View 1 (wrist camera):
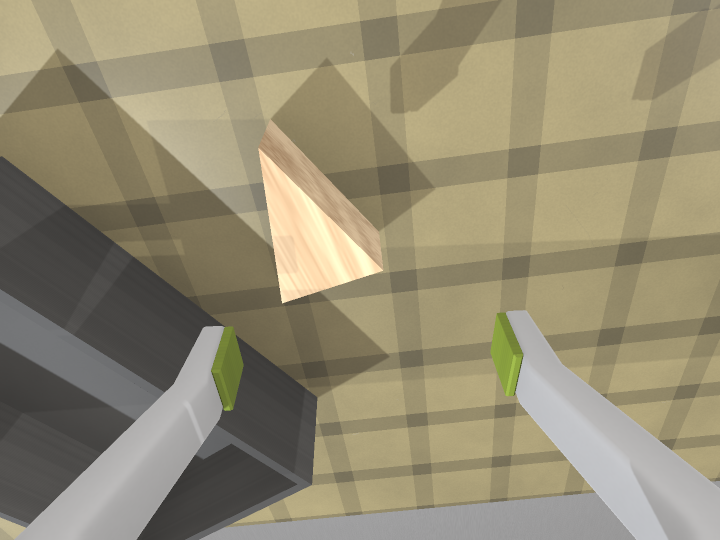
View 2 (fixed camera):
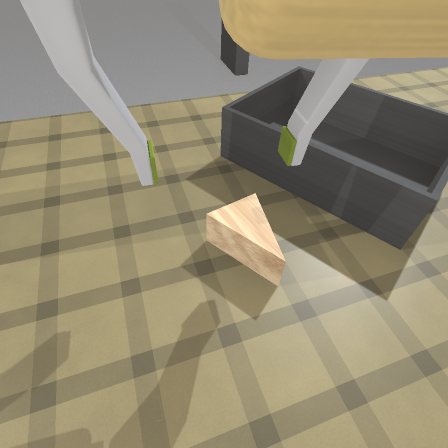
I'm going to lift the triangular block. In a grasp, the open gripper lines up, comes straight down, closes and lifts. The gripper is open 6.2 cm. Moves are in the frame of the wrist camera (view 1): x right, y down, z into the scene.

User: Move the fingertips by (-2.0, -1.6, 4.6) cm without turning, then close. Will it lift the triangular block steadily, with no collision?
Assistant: Yes.
